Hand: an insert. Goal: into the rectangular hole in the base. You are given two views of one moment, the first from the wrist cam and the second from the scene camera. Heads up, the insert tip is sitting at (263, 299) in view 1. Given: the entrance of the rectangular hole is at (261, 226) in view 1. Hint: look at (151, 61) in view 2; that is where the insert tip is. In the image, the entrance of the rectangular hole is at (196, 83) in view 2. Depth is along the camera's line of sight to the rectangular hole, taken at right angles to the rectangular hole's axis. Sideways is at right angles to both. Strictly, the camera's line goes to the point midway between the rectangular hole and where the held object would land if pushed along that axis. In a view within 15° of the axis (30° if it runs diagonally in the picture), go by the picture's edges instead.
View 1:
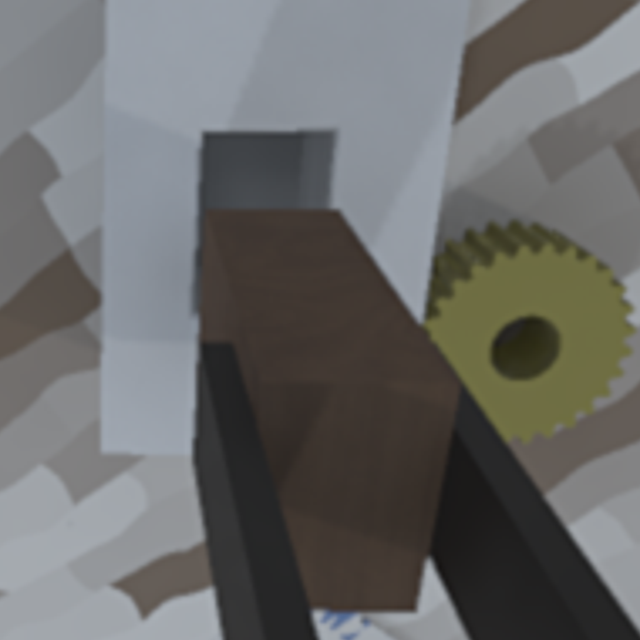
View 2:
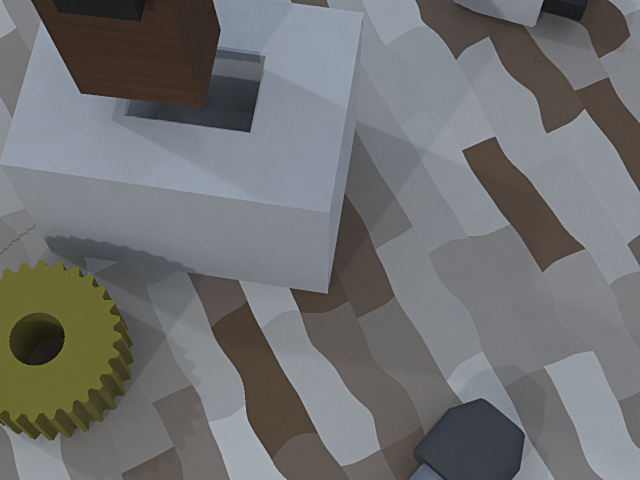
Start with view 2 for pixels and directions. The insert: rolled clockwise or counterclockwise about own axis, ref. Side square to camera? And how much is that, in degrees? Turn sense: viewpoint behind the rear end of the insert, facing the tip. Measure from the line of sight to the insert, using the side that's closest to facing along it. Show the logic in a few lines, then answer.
Across its tip, its midline runs from (90, 54) to (212, 68)
Square to the camera, that would run from (91, 83) to (210, 39)
So it's rolled about 31° clockwise
Answer: Clockwise, 31°

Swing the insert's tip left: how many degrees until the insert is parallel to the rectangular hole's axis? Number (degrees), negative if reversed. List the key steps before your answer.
Tip at (151, 61)
10 mm back along its center line: (140, 33)
If it were straight, that would be at (143, 32)
The difference has a component of 3.5 px left
At about 5.65 px/mm, that's 3.5 / 5.65 = 0.6 mm
Its rear end leans asin(0.6 / 10) = 3° that way, so its tip points right
Answer: 3

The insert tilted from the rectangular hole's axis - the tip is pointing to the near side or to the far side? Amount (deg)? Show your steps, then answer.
Tip at (151, 61)
10 mm back along its center line: (140, 33)
If it were straight, that would be at (143, 32)
The difference has a component of 0.0 px to the far side
At about 4.81 px/mm, that's 0.0 / 4.81 = 0.0 mm
Its rear end leans asin(0.0 / 10) = 0° that way
Answer: 0°

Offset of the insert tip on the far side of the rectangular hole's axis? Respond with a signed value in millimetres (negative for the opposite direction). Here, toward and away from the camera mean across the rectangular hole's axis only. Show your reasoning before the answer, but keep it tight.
View 2: tip at (151, 61), rectangular hole at (196, 83)
View 1: tip at (263, 299), rectangular hole at (261, 226)
Let g be the gap along the axis, d the offset away from view 2's camera, and s the offset to the right in view 2
s ≈ -7.4 mm
In view 2 it looks 5.6 mm out along the axis: 0.5 g + 0.87 d + 0.03 s = 5.6
In view 1 it looks -3.8 mm across the axis (right is positive): -0.99 d + 0.12 s = -3.8
Solving: g = 6.5 mm, d = 2.9 mm
Answer: 2.9
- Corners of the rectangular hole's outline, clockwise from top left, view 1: (202, 132), (336, 130), (317, 314), (193, 314)
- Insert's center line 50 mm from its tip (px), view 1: (336, 485)
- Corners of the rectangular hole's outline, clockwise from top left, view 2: (145, 38), (265, 54), (250, 131), (126, 113)
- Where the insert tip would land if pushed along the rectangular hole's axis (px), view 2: (155, 78)
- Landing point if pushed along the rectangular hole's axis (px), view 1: (258, 286)
